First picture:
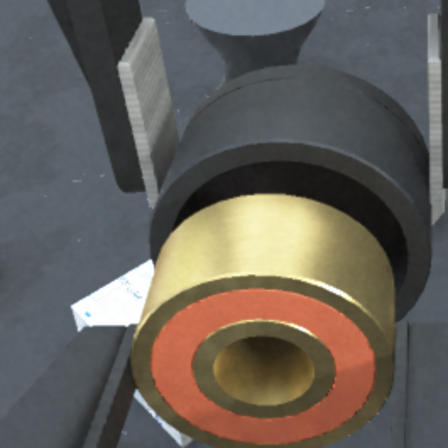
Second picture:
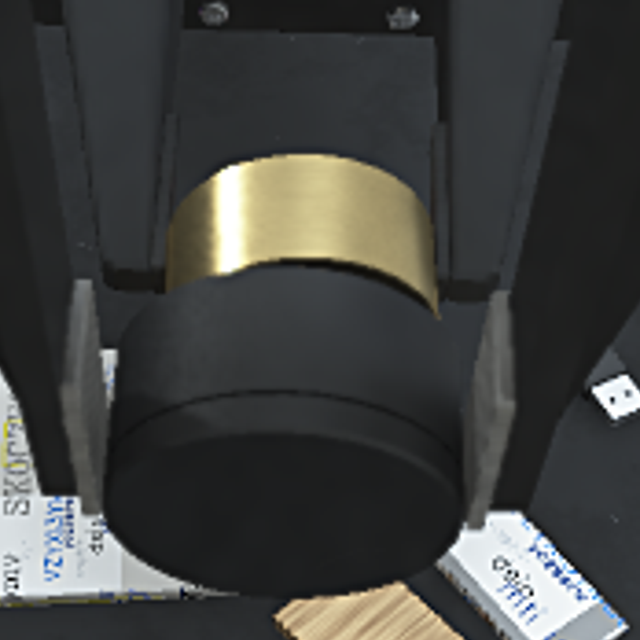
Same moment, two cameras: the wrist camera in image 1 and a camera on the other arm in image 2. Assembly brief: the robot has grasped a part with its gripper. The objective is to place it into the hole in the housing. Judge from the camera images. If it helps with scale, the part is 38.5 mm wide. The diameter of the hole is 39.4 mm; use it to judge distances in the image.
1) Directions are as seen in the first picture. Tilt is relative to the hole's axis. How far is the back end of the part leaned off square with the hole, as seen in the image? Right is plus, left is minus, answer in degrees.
2°
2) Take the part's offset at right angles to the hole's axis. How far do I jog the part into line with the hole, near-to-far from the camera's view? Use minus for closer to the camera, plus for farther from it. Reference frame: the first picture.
-2.0 mm
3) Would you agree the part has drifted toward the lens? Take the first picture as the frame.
No
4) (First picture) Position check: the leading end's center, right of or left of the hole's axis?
Left
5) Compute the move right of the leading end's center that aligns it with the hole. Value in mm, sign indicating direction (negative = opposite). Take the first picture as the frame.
1.4
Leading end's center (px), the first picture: [275, 288]
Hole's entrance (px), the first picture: [290, 256]
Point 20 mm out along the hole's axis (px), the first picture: [273, 346]
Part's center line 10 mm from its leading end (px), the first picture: [269, 333]
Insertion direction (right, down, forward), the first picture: [0.01, -0.53, 0.85]
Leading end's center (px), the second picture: [301, 341]
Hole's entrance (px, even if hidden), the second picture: [287, 369]
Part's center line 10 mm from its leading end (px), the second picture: [300, 283]
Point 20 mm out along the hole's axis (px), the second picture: [291, 253]
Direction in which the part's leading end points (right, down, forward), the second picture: [-0.01, 0.87, -0.48]
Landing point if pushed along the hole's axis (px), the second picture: [300, 376]
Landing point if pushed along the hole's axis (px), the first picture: [280, 263]
